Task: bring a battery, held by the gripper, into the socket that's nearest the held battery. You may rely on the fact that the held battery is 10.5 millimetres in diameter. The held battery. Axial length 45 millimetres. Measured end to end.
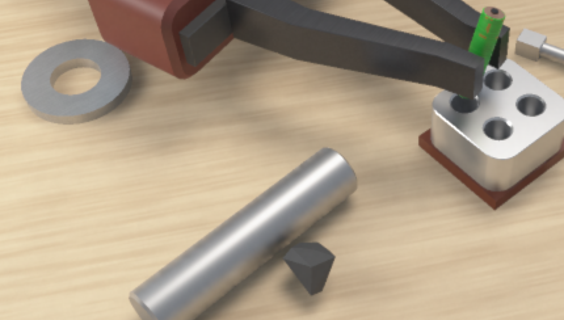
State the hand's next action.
Swing the battery's back end 11.9° to the left and 11.8° toward the viewer, pivoting on its bottom. Then guide it straight in.
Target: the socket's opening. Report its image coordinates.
[464, 102]
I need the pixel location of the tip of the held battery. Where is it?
[465, 92]
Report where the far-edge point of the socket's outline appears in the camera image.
[465, 92]
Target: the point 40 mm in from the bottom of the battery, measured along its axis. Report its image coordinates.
[491, 20]
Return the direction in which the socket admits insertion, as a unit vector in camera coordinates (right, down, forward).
[0.00, 0.58, 0.82]
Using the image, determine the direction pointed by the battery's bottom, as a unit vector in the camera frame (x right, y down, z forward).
[-0.23, 0.70, 0.68]
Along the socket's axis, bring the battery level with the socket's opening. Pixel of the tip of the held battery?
[464, 102]
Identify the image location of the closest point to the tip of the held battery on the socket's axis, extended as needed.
[465, 92]
